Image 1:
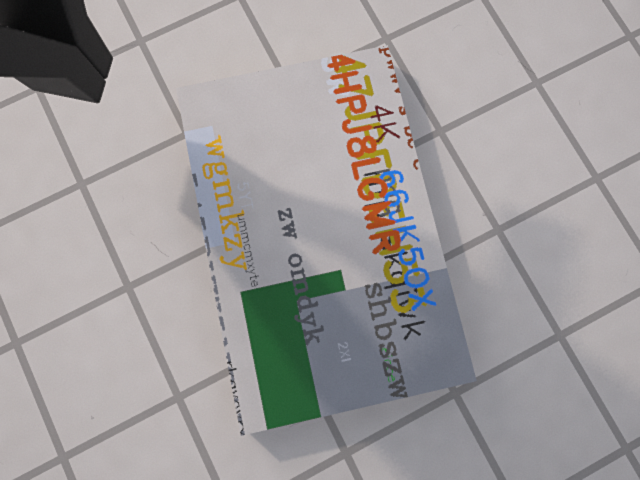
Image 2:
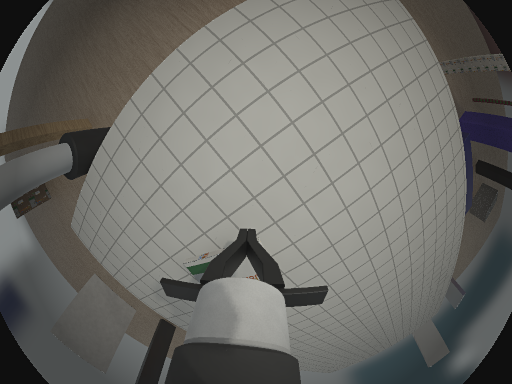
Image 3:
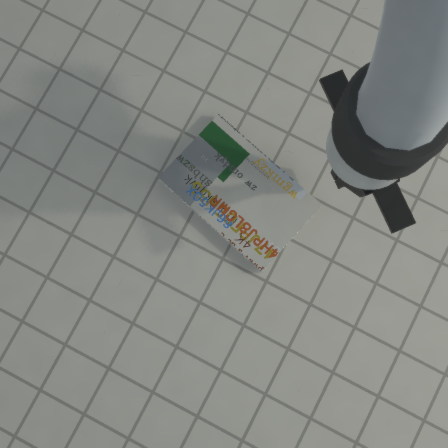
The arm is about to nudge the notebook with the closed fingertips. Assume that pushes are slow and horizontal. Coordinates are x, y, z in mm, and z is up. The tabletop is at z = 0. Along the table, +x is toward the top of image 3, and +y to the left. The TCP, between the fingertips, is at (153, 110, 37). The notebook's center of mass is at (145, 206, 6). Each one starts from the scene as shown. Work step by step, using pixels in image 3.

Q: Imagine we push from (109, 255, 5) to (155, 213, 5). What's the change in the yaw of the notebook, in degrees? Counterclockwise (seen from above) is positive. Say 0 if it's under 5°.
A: Center of mass: (239, 192)
Path: (187, 229) to (231, 182)
Looking along the push, its line passes 13 mm left of the center of mass.
Pushing on the left turns it clockwise.
Answer: -27

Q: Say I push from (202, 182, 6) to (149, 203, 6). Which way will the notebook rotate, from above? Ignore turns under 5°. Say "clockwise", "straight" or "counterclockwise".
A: Center of mass: (239, 192)
Path: (263, 133) to (242, 187)
Looking along the push, its line passes 1 mm left of the center of mass.
That leaves almost no lever to turn it.
Answer: straight

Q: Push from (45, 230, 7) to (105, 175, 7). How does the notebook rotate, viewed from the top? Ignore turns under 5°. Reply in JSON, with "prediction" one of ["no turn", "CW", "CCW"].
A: Center of mass: (239, 192)
Path: (213, 297) to (272, 233)
Looking along the push, its line passes 49 mm right of the center of mass.
Pushing on the right turns it counterclockwise.
Answer: {"prediction": "CCW"}

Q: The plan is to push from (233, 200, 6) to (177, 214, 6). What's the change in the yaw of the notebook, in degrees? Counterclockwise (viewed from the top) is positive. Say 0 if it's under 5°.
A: Center of mass: (239, 192)
Path: (244, 103) to (231, 159)
Looking along the push, its line passes 15 mm right of the center of mass.
Pushing on the right turns it counterclockwise.
Answer: 19

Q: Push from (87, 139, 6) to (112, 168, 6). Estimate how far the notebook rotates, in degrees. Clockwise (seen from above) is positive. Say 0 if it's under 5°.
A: Center of mass: (239, 192)
Path: (311, 253) to (279, 226)
Looking along the push, its line passes 1 mm left of the center of mass.
That leaves almost no lever to turn it.
Answer: 0

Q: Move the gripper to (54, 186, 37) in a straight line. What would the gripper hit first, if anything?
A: Path of the gripper's tip: (346, 175) to (263, 285)
Height above the table: 37 mm to 37 mm
Nothing is in the way.
Answer: Nothing

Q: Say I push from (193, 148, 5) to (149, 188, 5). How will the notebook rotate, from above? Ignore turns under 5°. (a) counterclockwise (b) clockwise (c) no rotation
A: Center of mass: (239, 192)
Path: (299, 143) to (258, 188)
Looking along the push, its line passes 10 mm left of the center of mass.
Pushing on the left turns it clockwise.
Answer: b

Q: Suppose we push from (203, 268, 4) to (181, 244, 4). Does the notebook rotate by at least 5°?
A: Center of mass: (239, 192)
Path: (175, 133) to (200, 155)
Looking along the push, its line passes 1 mm left of the center of mass.
That leaves almost no lever to turn it.
Answer: No
